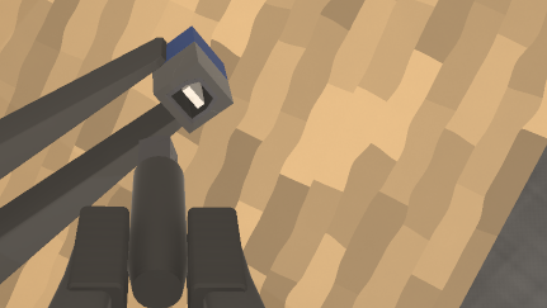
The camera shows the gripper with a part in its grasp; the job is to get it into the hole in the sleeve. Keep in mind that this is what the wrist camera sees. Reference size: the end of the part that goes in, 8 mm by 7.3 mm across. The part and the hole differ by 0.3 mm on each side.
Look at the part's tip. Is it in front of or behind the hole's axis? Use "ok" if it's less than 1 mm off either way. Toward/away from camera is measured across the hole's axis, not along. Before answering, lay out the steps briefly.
Tip at (159, 149), hole at (193, 98)
Gap along the axis ≈ 12.9 mm
Pushed straight in, it lands at (157, 122)
Its miss has a component of 19.9 px away from the viewer
Scale that way ≈ 3.45 px/mm
Offset = 19.9 / 3.45 = 5.8 mm
=> Behind

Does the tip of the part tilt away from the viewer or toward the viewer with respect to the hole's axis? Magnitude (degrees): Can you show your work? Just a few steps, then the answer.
Tip at (159, 149)
30 mm back along its center line: (158, 225)
If it were straight, that would be at (163, 226)
The difference has a component of 1.6 px toward the viewer
At about 3.93 px/mm, that's 1.6 / 3.93 = 0.4 mm
Its tail end leans asin(0.4 / 30) = 1° that way, so its tip points away from the viewer
=> Away, 1°

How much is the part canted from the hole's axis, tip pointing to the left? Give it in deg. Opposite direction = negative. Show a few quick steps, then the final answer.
Tip at (159, 149)
30 mm back along its center line: (158, 225)
If it were straight, that would be at (163, 226)
The difference has a component of 5.0 px to the left
At about 4.92 px/mm, that's 5.0 / 4.92 = 1.0 mm
Its tail end leans asin(1.0 / 30) = 2° that way, so its tip points to the right
=> -2

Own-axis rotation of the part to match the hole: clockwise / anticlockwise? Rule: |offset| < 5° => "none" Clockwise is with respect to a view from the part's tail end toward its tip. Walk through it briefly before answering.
Across its tip, its midline runs from (144, 153) to (173, 144)
Matched to the hole, that would run from (147, 157) to (171, 141)
So it's rolled about 19° clockwise
=> Anticlockwise

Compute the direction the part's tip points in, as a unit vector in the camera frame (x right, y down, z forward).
[-0.02, -0.47, 0.88]

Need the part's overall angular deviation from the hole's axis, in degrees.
2°
